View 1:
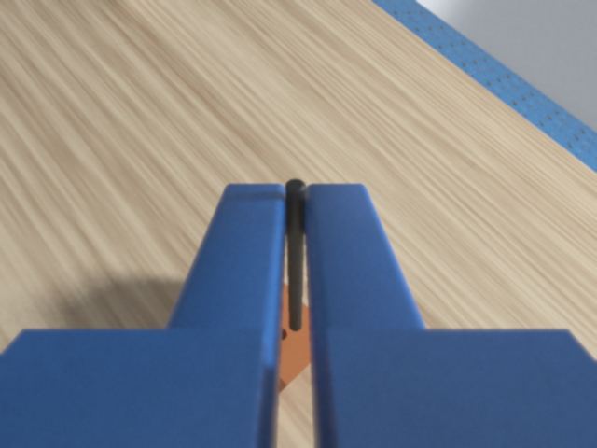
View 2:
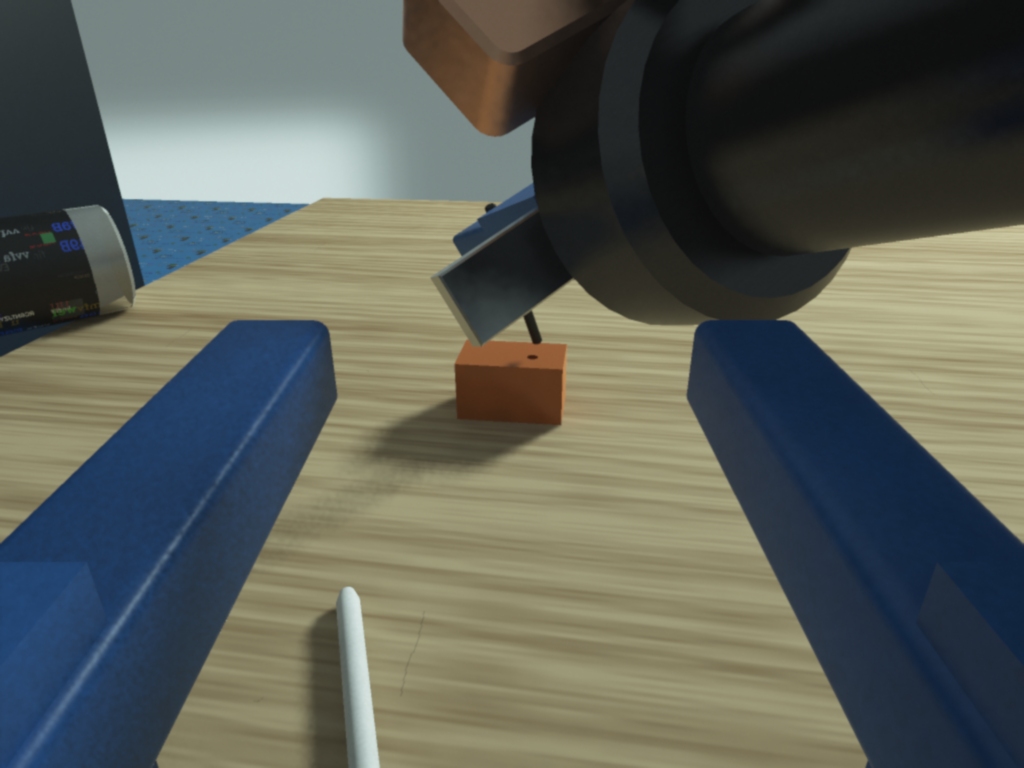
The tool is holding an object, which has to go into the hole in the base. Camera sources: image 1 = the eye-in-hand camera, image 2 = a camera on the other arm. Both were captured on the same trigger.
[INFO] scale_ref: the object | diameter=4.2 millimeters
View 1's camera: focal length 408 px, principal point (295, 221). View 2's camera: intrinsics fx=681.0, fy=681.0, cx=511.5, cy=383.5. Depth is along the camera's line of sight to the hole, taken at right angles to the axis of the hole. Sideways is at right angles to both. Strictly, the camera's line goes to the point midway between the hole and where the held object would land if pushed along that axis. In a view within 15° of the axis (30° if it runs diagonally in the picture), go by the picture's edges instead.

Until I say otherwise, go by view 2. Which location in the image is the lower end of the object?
(537, 342)

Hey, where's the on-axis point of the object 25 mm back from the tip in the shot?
(520, 291)

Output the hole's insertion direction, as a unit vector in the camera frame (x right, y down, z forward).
[0.01, 0.89, 0.45]

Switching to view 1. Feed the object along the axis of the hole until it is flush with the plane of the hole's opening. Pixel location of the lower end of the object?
(288, 334)

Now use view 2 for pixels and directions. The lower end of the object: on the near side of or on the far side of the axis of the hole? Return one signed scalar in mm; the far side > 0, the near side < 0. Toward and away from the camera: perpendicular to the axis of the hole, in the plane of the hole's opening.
1.9

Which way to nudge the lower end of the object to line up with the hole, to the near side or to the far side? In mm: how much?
1.9 mm to the near side

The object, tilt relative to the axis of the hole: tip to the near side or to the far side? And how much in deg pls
15° to the far side

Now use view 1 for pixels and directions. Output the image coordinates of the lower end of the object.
(295, 326)

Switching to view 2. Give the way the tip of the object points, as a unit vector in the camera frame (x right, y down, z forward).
[0.29, 0.72, 0.63]

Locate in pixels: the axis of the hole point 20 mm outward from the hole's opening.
(532, 310)

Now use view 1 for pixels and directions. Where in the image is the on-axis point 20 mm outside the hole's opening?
(304, 303)

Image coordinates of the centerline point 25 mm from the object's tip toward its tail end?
(295, 283)

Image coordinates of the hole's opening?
(280, 333)

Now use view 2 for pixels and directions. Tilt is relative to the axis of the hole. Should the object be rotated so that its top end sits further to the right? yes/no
yes

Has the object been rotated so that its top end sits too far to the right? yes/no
no

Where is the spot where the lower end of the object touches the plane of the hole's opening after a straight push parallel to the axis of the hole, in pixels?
(537, 355)

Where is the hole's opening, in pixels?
(532, 357)

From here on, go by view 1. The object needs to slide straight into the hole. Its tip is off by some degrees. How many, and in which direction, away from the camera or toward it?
14 degrees, away from the camera.
